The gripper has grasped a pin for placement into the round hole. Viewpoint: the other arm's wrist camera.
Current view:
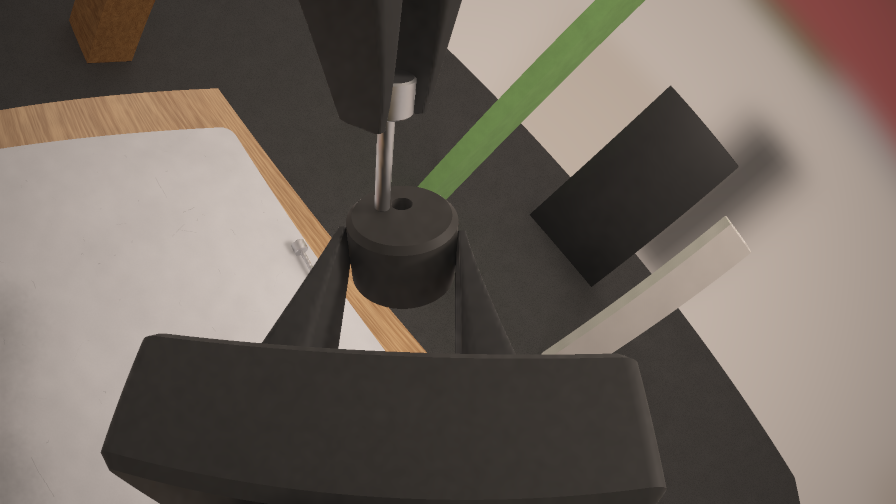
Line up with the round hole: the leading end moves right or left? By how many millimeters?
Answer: 5.5 mm right
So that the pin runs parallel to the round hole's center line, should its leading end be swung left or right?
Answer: Right
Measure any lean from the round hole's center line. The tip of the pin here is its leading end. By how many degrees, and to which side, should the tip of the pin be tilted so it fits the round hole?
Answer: 4° to the right
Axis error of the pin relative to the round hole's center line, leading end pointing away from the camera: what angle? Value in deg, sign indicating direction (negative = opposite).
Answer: -2
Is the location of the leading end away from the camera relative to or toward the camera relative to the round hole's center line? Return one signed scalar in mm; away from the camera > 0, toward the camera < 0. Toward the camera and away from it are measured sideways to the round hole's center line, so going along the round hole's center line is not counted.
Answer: -2.2
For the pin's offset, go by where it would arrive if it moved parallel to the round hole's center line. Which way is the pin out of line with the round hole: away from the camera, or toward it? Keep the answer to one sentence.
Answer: It is out of line toward the camera.
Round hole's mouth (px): (401, 203)
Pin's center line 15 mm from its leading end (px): (384, 159)
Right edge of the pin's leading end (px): (388, 208)
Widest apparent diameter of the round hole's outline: 21 px
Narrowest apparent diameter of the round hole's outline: 12 px
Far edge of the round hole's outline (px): (401, 197)
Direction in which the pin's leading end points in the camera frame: [-0.12, 0.77, 0.63]
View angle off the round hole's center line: 55°
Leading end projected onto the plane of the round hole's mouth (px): (382, 209)
